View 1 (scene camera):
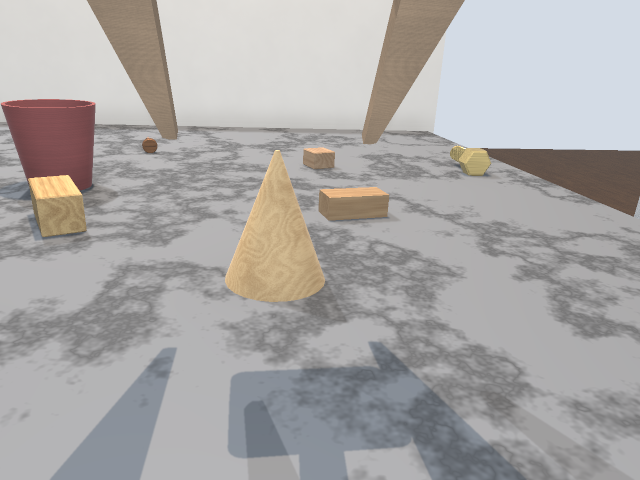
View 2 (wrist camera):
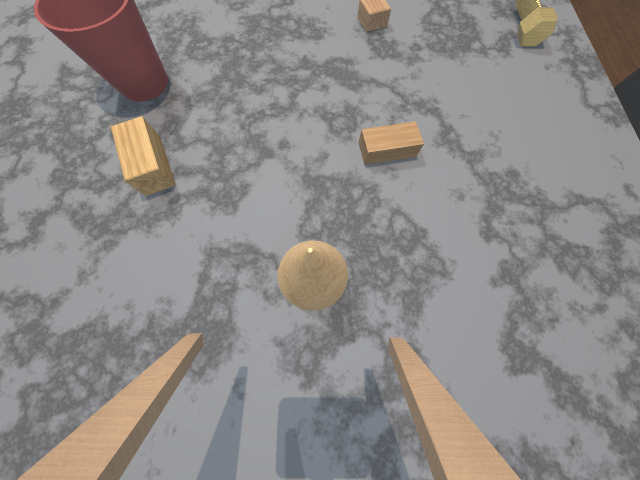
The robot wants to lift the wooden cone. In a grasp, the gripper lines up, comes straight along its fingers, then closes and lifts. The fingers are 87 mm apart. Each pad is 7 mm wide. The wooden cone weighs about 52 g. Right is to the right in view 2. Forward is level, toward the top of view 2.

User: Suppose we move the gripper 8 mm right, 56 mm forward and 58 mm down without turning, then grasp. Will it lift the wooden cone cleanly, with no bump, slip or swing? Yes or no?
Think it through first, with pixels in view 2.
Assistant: Open fingertips: (257, 254) and (372, 256)
Their height above the table: 38 mm
Way in: clear.
The fingers overlap it by 31 mm from their tips.
Width at the pads: 33 mm
Once gripped, the pads press on it about 25° from head-on.
Weight: about 52 g
Center of mass: (312, 269)
The pads can hold that.
Answer: Yes

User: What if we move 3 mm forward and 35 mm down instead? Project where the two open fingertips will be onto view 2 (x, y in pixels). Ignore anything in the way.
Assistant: (229, 329) and (372, 332)

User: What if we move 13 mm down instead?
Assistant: (213, 336) and (382, 340)

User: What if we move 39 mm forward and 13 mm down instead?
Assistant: (223, 263) and (376, 266)

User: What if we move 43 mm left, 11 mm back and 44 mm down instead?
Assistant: (161, 351) and (301, 354)
